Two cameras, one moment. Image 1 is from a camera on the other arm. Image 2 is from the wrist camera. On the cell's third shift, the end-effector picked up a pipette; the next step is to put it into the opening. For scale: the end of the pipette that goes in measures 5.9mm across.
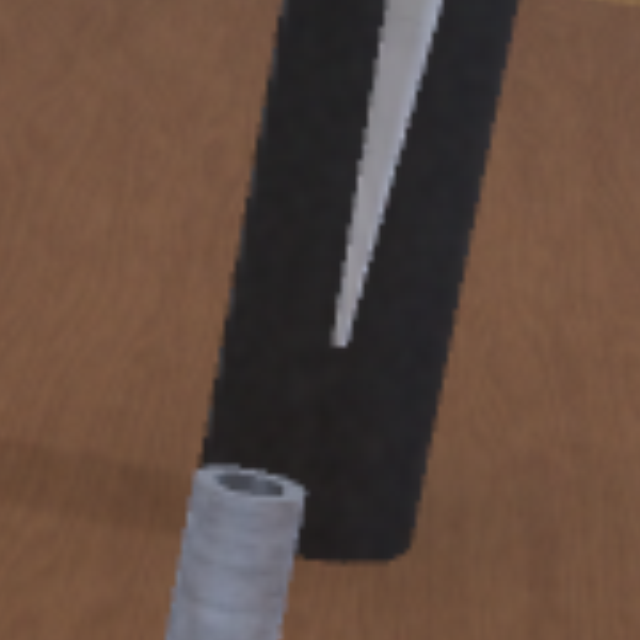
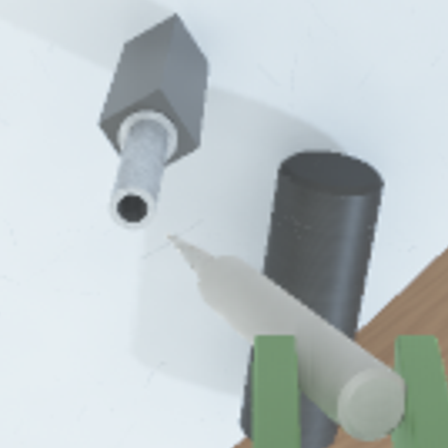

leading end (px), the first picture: (338, 346)
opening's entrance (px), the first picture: (250, 484)
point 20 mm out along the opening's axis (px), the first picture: (290, 265)
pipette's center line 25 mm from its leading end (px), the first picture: (398, 74)
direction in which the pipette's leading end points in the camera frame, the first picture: [-0.22, 0.97, -0.09]
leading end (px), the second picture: (167, 234)
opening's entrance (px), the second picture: (132, 208)
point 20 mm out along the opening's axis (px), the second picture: (123, 249)
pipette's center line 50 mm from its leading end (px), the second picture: (238, 293)
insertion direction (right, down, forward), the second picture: [0.01, -0.33, 0.94]
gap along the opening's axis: 12 mm
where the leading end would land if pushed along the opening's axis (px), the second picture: (171, 210)
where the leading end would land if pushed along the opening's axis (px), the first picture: (313, 478)
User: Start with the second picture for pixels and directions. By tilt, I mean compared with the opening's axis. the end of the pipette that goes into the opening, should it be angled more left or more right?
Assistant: right
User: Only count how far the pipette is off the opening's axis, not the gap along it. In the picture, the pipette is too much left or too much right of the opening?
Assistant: Too much right
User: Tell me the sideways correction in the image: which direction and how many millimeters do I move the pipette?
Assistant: Left, 8 mm
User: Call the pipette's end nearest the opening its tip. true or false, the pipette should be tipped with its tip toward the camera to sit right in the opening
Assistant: true
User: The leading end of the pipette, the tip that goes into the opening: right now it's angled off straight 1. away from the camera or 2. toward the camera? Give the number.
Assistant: 1
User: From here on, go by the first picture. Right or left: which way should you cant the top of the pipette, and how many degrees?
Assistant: Left, 2 degrees
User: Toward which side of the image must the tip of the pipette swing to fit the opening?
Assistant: Right
